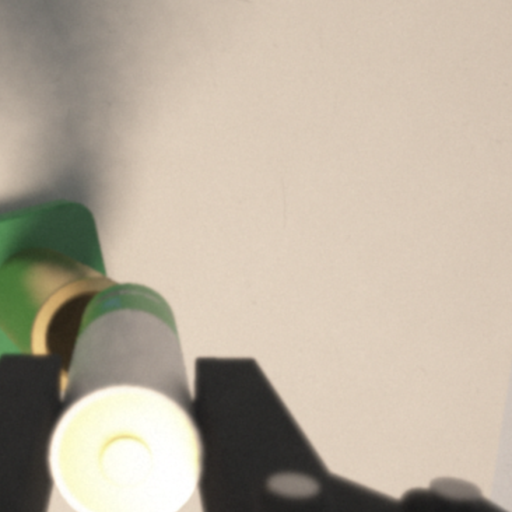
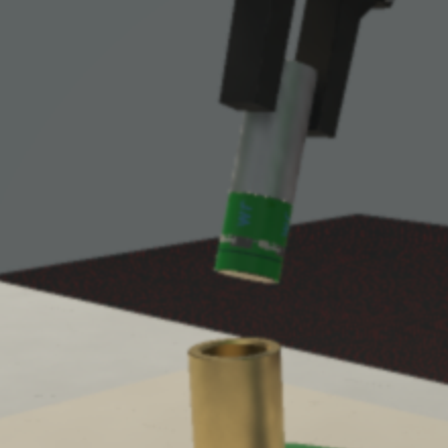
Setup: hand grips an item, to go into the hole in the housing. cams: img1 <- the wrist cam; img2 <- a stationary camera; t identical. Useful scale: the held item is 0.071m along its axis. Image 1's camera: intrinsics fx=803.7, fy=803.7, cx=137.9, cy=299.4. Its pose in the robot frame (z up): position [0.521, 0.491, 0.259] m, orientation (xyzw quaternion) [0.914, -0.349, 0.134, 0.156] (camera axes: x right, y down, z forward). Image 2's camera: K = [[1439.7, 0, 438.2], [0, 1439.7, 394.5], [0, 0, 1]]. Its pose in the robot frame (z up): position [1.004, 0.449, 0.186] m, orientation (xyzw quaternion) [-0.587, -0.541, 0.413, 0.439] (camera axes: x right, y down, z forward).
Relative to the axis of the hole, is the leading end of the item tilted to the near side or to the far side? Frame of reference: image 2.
near side
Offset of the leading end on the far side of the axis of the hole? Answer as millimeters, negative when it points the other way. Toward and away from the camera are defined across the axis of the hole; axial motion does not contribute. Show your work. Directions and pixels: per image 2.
Image 2: leading end at (246, 276), hole at (234, 348)
Image 1: leading end at (128, 328), hole at (90, 337)
Let g be the gap along the axis, d the offset away from image 2's camera, and s the offset to the right in image 2
s ≈ 5.2 mm
In image 2 it looks 23.1 mm out along the axis: 0.97 g + 0.24 d = 23.1
In image 1 it looks -6.7 mm across the axis (down is positive): 1.0 d - 0.1 s = -6.7
Solving: g = 25.3 mm, d = -6.2 mm
Answer: -6.2
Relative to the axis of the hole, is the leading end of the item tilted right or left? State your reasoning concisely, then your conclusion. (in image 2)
Leading end at (246, 276)
50 mm back along its center line: (274, 125)
If it were straight, that would be at (239, 120)
The difference has a component of 35.8 px right
At about 3.14 px/mm, that's 35.8 / 3.14 = 11.4 mm
Its rear end leans asin(11.4 / 50) = 13° that way, so its leading end points left
Answer: left
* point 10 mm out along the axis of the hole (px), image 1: (103, 347)
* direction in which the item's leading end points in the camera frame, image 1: [-0.01, -0.22, 0.98]
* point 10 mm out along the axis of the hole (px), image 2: (233, 319)
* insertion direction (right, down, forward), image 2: [0.01, 0.96, 0.27]
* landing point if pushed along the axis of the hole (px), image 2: (250, 352)
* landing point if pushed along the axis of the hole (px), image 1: (94, 306)
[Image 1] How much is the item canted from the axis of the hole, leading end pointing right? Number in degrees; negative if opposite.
20
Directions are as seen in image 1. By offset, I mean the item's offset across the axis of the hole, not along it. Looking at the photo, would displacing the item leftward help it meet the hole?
Yes
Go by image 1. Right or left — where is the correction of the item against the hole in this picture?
Left
